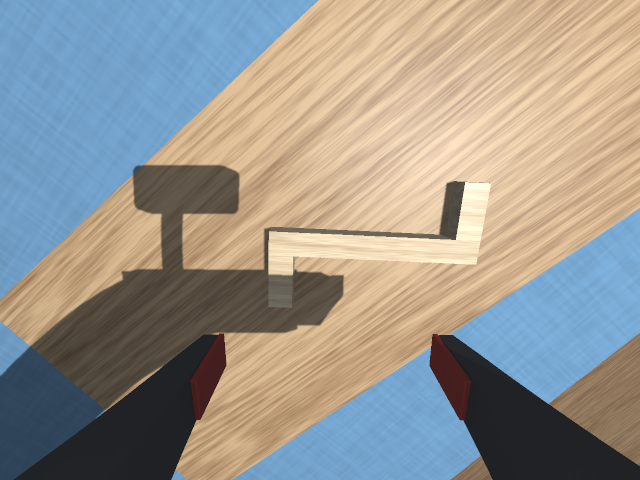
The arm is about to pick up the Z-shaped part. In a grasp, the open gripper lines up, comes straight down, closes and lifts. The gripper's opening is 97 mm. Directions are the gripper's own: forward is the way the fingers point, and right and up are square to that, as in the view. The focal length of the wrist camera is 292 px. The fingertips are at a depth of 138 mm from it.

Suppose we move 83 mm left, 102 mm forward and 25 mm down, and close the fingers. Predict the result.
A finger hits the Z-shaped part on the way in.

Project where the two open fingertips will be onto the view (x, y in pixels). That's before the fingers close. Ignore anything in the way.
(166, 301) and (283, 301)

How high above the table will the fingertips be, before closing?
10 mm

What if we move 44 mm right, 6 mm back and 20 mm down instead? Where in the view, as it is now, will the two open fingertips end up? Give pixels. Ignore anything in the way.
(318, 396) and (525, 396)

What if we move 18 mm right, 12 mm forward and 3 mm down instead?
(268, 340) and (456, 341)
